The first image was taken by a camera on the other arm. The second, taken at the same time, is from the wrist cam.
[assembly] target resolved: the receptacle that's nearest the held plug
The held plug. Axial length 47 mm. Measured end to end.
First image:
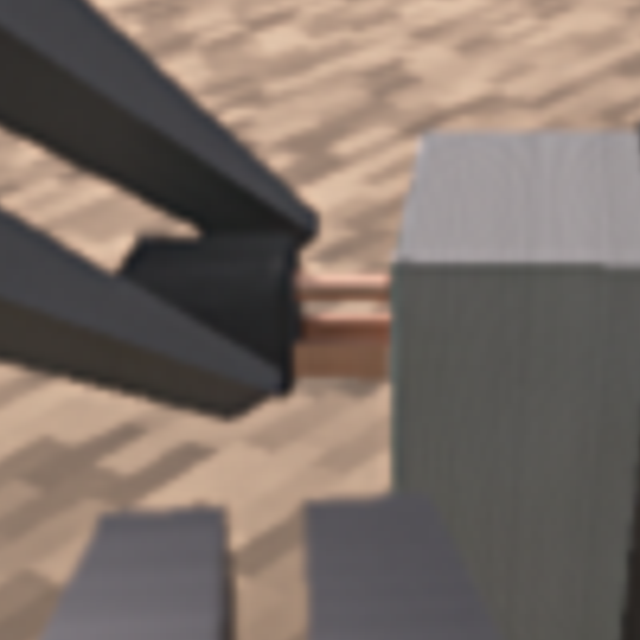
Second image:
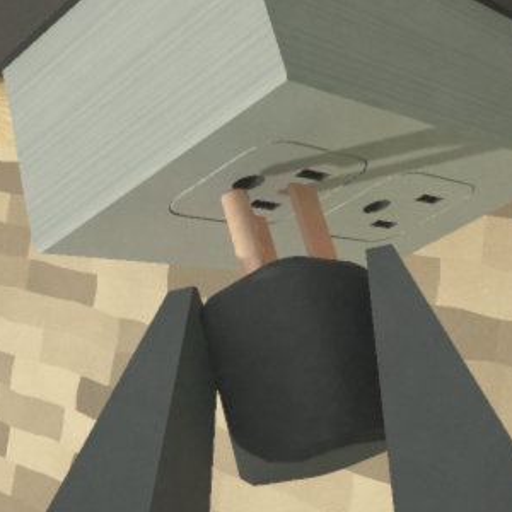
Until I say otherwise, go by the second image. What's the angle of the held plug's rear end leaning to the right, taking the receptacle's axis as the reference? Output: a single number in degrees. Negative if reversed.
1
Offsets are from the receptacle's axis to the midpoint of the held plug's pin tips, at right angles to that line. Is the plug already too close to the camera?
Yes
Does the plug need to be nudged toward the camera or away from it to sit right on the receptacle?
Away from it
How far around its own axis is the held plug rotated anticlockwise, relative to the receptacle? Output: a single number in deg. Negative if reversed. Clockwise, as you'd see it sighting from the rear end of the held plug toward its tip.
0
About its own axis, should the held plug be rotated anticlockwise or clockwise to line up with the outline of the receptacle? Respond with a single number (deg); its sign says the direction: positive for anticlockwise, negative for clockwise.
0
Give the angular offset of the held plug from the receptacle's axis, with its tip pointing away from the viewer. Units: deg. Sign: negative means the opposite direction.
0
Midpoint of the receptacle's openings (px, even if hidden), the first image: (404, 343)
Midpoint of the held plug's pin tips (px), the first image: (390, 319)
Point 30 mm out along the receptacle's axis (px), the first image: (239, 339)
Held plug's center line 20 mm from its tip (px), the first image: (279, 317)
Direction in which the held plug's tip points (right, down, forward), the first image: [0.99, 0.04, -0.15]
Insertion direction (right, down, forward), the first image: [0.99, 0.05, -0.16]
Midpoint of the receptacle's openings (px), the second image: (270, 187)
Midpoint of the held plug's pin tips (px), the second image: (256, 197)
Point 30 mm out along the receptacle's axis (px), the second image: (315, 343)
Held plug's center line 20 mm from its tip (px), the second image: (286, 301)
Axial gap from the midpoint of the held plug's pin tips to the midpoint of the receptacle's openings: 2.5 mm
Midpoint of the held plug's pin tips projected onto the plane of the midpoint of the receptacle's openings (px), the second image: (252, 184)
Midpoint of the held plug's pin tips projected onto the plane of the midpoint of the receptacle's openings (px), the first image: (405, 320)
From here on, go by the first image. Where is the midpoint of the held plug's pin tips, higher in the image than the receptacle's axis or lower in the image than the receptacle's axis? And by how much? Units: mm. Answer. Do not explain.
4.2 mm higher
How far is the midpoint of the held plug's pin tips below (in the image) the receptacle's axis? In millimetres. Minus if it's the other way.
-4.2
